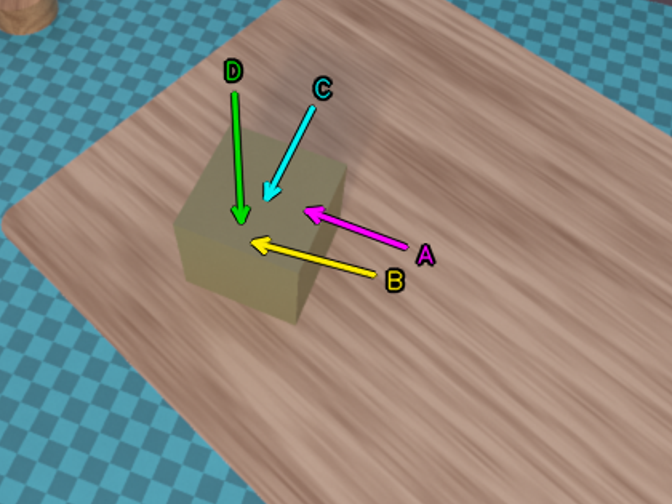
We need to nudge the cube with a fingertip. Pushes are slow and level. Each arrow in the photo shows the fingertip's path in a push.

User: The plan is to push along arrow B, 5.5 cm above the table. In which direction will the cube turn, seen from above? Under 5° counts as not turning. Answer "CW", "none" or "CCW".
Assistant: CW
